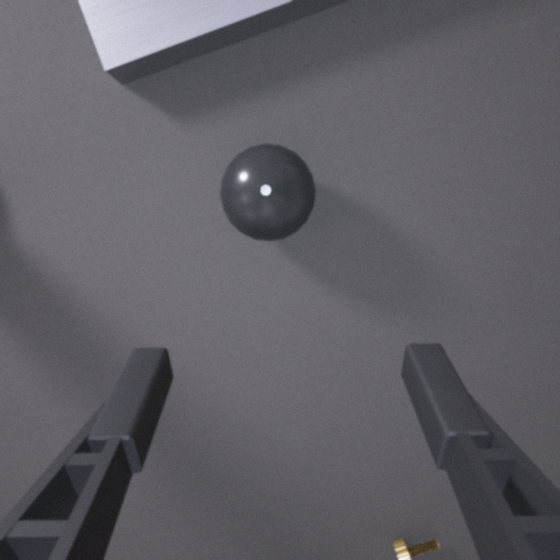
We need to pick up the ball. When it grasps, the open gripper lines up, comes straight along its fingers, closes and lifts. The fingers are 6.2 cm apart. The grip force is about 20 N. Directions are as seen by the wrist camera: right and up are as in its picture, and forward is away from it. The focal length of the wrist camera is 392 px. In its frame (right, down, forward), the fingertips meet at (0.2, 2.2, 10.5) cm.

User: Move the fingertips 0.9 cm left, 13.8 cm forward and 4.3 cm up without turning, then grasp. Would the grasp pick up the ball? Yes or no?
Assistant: No

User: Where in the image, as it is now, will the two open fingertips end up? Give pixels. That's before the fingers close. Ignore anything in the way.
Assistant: (217, 247) and (317, 245)

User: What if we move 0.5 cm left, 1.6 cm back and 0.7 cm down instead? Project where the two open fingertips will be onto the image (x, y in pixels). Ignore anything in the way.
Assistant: (129, 408) and (401, 405)

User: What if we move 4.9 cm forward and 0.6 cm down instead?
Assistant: (205, 351) and (363, 348)

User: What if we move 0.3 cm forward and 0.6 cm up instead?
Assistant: (174, 340) and (399, 337)

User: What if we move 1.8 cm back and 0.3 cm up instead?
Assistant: (148, 366) and (428, 362)

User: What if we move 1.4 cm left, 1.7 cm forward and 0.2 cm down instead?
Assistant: (141, 359) and (339, 356)

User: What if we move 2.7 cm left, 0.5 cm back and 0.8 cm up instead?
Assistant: (59, 335) and (302, 331)

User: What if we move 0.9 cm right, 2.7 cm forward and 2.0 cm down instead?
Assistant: (220, 404) and (404, 401)

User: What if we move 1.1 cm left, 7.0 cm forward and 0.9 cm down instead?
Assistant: (191, 349) and (329, 347)
